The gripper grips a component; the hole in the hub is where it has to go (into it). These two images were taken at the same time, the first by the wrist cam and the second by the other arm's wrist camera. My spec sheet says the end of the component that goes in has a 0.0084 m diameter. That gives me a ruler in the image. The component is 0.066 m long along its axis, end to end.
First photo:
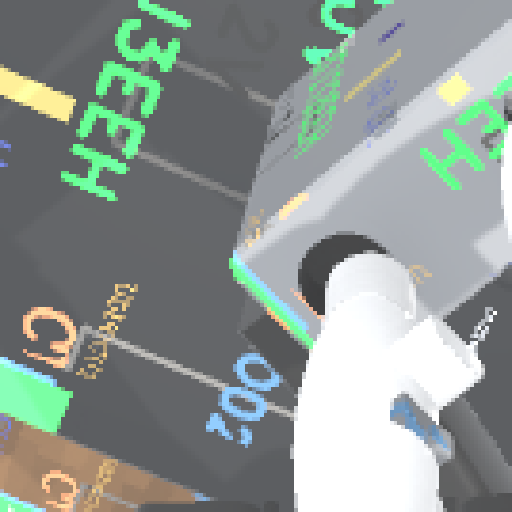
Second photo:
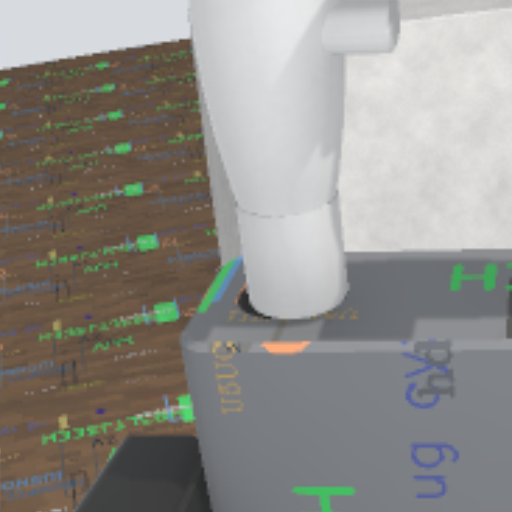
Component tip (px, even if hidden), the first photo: [369, 290]
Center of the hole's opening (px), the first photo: [347, 279]
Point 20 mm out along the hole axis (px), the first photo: [336, 378]
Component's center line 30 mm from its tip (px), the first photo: [366, 459]
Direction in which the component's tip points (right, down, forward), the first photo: [0.02, -0.41, 0.91]
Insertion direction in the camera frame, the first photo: [0.05, -0.40, 0.92]
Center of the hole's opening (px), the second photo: [292, 294]
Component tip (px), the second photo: [298, 296]
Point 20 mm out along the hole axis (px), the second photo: [266, 69]
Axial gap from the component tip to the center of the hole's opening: 0.8 mm
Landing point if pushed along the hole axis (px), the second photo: [300, 304]
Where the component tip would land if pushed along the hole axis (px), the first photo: [370, 287]
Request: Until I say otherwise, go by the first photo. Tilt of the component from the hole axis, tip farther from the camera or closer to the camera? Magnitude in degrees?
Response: Closer, 0.9°
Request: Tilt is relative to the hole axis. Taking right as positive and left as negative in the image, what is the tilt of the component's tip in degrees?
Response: -1.8°
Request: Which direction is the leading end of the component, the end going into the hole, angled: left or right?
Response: left
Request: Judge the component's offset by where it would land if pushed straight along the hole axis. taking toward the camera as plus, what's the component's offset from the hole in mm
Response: -0.6 mm
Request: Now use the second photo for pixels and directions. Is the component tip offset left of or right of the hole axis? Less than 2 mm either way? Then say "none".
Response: none
